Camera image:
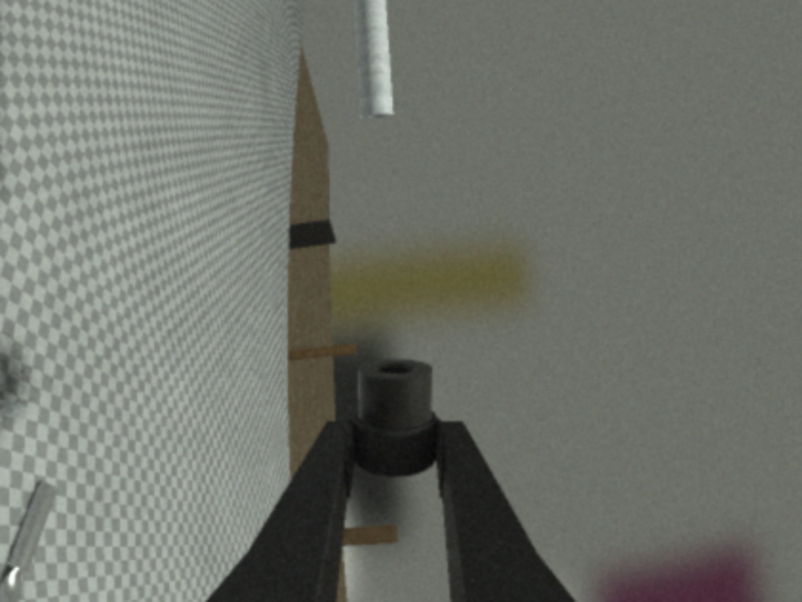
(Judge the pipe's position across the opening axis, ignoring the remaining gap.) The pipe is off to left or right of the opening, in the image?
Left
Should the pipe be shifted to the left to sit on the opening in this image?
No
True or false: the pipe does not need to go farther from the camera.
True
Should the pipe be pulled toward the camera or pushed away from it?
pulled
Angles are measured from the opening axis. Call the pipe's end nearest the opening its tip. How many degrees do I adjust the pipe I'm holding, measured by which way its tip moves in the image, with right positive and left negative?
-4°
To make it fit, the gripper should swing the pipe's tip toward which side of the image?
Left
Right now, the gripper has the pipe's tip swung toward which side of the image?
Right
